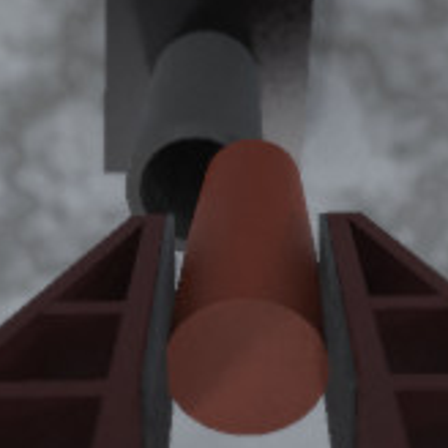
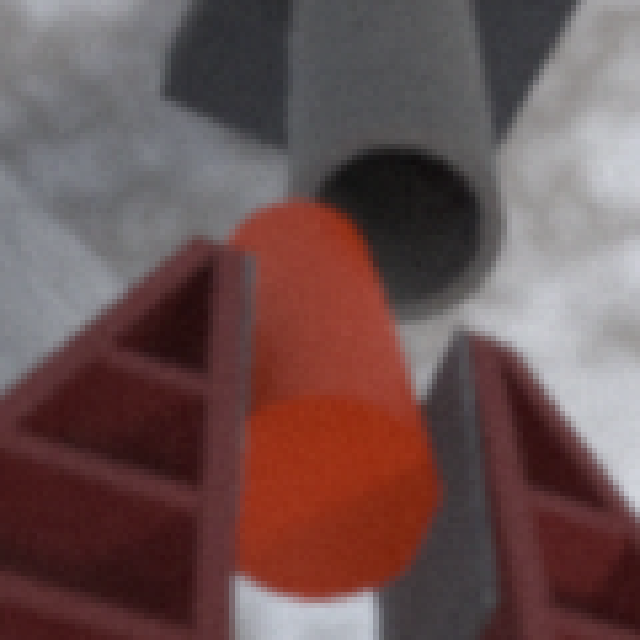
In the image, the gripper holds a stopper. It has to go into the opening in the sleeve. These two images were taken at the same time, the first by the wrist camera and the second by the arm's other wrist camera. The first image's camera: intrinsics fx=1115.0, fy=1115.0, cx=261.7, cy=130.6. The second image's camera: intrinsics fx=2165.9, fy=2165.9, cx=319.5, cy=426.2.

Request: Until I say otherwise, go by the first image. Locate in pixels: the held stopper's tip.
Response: (253, 182)

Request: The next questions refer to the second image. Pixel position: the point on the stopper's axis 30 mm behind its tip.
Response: (314, 442)

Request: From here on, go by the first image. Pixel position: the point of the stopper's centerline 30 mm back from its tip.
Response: (248, 319)

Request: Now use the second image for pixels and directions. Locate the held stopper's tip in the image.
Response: (294, 269)

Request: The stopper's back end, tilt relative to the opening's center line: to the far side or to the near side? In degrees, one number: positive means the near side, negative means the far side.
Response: 4

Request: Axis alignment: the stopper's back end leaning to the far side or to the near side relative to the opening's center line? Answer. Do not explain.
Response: Near side

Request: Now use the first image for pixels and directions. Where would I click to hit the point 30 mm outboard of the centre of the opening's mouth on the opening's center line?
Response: (185, 299)

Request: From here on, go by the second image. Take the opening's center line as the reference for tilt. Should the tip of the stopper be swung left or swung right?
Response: It should be swung right.

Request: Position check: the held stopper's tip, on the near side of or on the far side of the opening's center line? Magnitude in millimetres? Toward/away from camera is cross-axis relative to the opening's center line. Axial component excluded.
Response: 0 mm

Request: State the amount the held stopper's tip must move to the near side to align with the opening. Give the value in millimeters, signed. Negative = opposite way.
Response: 0

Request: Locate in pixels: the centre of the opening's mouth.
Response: (395, 227)

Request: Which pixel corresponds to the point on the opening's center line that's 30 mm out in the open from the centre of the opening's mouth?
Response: (406, 412)

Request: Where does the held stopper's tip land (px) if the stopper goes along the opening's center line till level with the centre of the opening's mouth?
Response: (295, 234)

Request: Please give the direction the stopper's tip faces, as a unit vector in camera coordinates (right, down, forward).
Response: [-0.06, -0.45, 0.89]

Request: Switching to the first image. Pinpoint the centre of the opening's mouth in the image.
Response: (195, 190)

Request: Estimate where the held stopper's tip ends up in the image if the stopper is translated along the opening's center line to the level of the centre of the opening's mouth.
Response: (252, 163)
